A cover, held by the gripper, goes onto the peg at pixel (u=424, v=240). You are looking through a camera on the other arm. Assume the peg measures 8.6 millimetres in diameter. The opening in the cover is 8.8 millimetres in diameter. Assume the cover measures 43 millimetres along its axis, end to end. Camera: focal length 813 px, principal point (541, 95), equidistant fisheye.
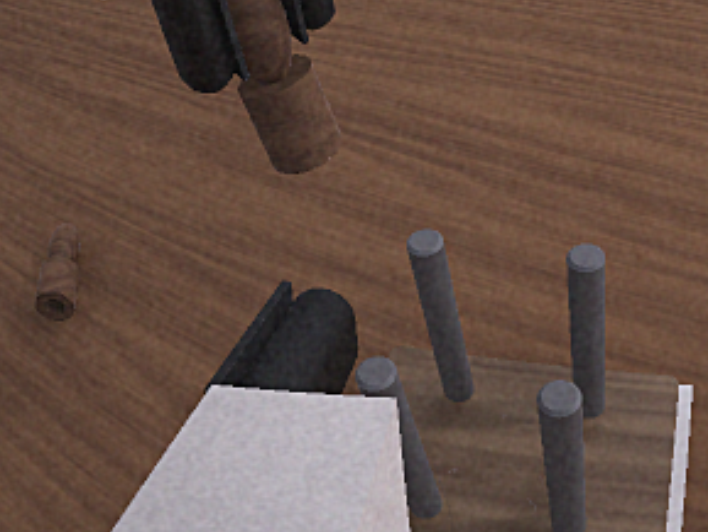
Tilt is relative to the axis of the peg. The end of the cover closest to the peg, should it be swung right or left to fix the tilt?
It should be swung left.
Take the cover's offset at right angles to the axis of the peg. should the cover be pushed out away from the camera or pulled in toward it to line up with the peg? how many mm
pulled in toward the camera, 7.4 mm
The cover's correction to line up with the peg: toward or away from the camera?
Toward
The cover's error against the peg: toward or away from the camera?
Away
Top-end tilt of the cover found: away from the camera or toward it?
The top end is tilted 7° away from the camera.
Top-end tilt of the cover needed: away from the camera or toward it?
The top end needs tilting 7° toward the camera.
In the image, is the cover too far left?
Yes
